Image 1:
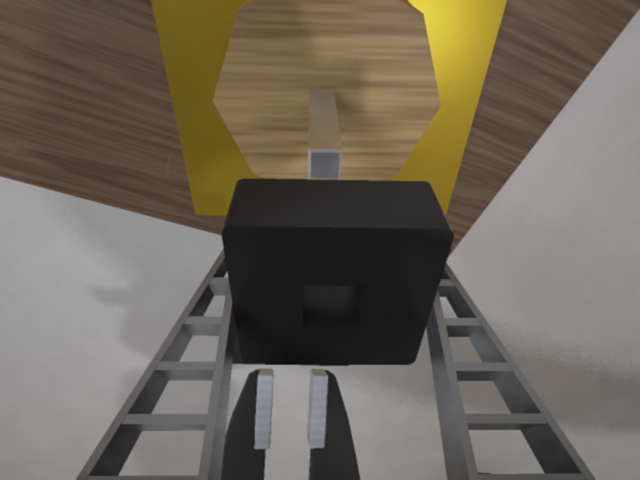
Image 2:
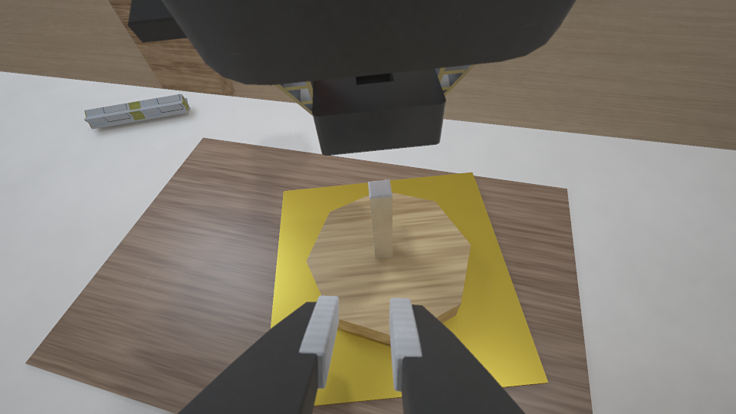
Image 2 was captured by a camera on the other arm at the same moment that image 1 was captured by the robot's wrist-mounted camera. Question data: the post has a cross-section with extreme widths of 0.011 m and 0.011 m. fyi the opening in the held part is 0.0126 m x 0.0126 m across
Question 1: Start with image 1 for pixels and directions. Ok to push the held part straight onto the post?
Yes. It's lined up and straight, so guide it straight on.
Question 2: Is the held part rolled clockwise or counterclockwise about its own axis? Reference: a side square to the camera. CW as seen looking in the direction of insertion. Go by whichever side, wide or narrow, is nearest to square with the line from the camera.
clockwise
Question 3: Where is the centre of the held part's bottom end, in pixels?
[330, 254]
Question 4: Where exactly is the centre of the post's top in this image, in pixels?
[324, 165]
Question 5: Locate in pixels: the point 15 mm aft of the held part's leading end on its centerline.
[332, 300]
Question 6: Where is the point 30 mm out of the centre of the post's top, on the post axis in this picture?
[328, 218]
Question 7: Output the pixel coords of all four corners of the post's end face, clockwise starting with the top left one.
[311, 152], [339, 152], [338, 178], [310, 177]
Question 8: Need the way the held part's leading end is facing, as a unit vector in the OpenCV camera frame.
[-0.01, -0.62, 0.79]
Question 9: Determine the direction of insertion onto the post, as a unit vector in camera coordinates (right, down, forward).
[-0.01, -0.62, 0.78]
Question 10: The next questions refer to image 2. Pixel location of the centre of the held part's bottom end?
[375, 113]
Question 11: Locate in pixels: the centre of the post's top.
[379, 187]
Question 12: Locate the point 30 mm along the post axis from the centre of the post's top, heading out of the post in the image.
[377, 141]
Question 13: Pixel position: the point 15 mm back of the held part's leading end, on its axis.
[373, 77]
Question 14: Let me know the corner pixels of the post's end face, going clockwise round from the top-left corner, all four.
[369, 181], [388, 179], [390, 194], [371, 196]
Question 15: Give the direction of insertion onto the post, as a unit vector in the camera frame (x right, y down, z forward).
[0.06, 0.59, 0.80]
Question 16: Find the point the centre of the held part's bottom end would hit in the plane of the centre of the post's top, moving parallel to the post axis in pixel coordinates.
[379, 188]
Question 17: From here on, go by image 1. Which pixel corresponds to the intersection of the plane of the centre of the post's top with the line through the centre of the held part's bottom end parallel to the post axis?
[324, 166]
